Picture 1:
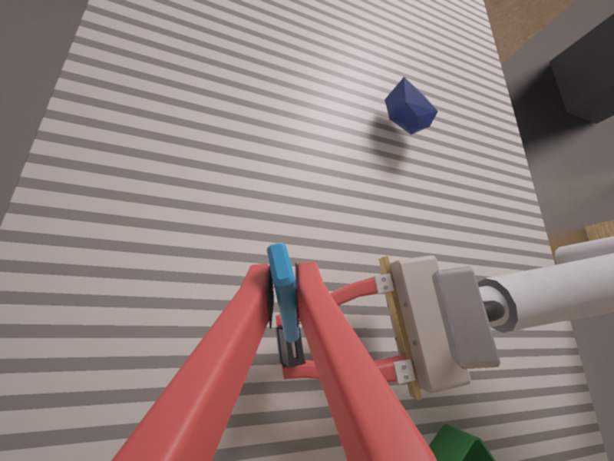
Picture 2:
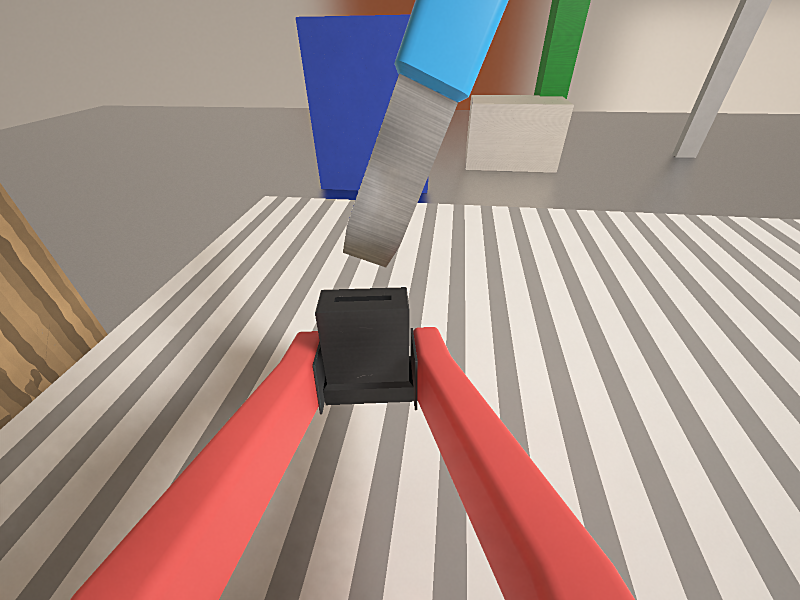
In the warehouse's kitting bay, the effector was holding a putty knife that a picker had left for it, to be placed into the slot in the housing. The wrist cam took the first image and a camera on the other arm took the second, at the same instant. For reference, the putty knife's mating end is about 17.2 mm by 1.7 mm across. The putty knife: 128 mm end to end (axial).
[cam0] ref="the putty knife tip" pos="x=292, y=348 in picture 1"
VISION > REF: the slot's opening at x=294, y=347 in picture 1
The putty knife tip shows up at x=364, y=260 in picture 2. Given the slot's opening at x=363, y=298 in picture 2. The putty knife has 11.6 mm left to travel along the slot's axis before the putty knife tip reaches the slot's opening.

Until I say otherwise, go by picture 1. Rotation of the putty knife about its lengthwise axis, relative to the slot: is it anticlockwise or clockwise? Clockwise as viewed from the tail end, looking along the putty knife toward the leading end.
anticlockwise
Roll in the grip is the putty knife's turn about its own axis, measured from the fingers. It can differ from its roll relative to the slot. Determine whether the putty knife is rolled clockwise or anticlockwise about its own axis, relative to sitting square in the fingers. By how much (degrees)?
anticlockwise, 12°
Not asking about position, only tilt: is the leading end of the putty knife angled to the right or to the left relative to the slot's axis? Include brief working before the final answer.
Leading end at x=292, y=348
50 mm back along its center line: x=289, y=326
If it were straight, that would be at x=310, y=356
The difference has a component of 19.3 px to the left
At about 1.55 px/mm, that's 19.3 / 1.55 = 12.5 mm
Its tail end leans asin(12.5 / 50) = 14° that way, so its leading end points to the right
=> right
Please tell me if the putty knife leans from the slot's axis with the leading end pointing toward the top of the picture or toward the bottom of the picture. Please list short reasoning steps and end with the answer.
Leading end at x=292, y=348
50 mm back along its center line: x=289, y=326
If it were straight, that would be at x=310, y=356
The difference has a component of 30.5 px toward the top of the picture
At about 1.72 px/mm, that's 30.5 / 1.72 = 17.7 mm
Its tail end leans asin(17.7 / 50) = 21° that way, so its leading end points toward the bottom of the picture
=> down
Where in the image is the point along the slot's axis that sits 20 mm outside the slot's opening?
x=300, y=349
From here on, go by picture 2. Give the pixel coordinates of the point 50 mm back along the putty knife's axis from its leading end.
x=428, y=89
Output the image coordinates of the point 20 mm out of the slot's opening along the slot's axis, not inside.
x=358, y=240
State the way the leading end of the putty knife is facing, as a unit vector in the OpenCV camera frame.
[-0.37, 0.87, 0.33]
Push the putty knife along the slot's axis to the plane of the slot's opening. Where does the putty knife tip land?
x=366, y=291
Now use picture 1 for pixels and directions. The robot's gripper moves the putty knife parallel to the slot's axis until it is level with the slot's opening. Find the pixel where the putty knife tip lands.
x=289, y=346
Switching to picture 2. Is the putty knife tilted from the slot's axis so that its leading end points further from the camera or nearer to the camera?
nearer
